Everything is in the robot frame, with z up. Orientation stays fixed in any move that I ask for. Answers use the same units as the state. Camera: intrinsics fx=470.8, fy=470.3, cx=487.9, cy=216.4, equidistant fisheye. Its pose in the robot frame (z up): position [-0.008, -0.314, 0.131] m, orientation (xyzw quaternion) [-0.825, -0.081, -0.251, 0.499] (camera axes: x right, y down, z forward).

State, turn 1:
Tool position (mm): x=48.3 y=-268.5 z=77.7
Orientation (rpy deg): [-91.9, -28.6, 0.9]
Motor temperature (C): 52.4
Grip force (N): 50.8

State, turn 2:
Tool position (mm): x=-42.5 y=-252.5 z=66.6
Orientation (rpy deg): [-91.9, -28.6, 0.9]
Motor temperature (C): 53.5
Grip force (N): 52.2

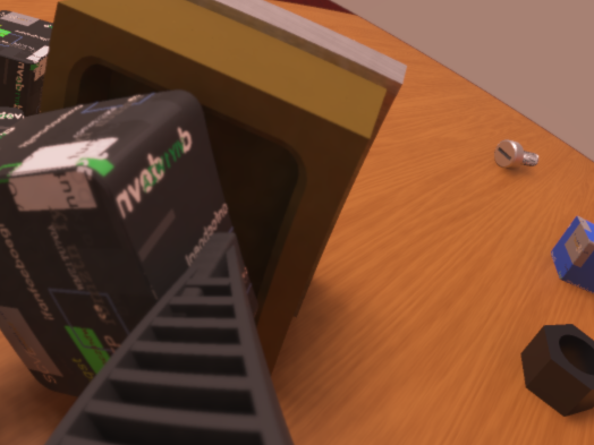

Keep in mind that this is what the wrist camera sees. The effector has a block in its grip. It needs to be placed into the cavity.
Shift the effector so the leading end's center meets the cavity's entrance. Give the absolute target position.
x=-37.6 y=-248.9 z=66.7
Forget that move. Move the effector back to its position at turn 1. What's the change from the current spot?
x=90.8 y=-16.0 z=11.1
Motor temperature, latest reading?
53.5 C
